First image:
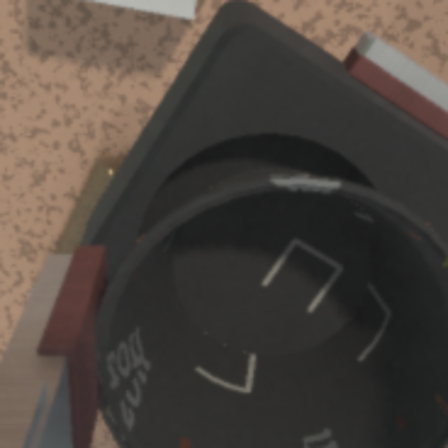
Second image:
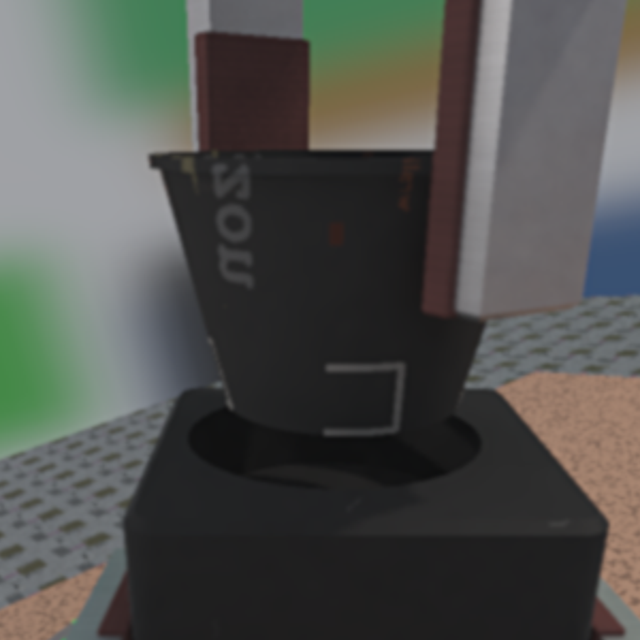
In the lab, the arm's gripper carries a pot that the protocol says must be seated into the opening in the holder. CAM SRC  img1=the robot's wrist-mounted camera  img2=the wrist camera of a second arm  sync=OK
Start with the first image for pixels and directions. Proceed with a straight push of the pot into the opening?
Yes. It's lined up and straight, so guide it straight in.

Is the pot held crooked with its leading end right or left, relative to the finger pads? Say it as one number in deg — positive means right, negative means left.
0
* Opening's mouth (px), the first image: (266, 258)
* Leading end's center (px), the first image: (272, 266)
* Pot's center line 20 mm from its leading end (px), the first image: (279, 308)
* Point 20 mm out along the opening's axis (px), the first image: (271, 296)
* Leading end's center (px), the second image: (342, 396)
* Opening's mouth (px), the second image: (333, 433)
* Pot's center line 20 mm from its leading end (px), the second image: (344, 287)
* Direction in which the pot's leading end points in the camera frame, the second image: [0.00, 0.90, 0.43]
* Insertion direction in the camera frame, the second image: [0.00, 0.91, 0.42]
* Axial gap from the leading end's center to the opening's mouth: 7.2 mm
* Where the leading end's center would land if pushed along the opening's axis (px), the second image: (341, 433)
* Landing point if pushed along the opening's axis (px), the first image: (270, 253)

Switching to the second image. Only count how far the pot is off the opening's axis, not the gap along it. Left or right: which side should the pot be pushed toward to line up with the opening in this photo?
left

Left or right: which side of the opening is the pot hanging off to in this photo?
right
